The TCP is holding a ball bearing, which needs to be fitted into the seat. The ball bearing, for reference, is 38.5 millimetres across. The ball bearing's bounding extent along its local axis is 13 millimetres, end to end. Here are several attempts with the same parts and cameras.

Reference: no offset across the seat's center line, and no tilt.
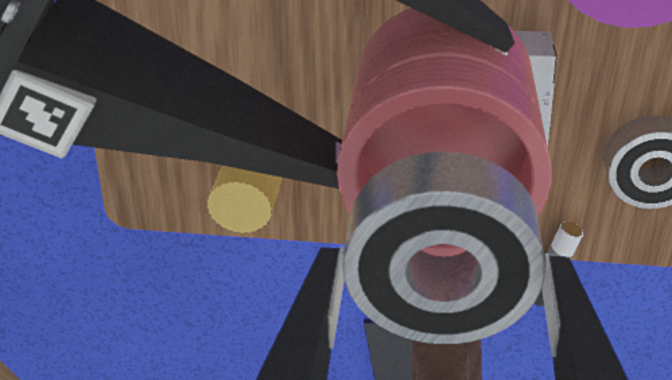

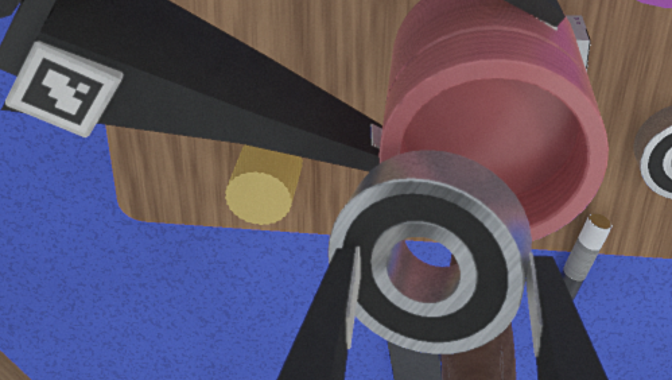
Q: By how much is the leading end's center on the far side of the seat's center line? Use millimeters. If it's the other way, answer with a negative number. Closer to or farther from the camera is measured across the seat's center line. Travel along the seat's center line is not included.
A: 10.8
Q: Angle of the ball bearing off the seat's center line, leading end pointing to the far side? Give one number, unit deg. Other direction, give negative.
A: 9.8
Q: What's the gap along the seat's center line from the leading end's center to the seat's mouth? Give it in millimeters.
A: 10.4 mm
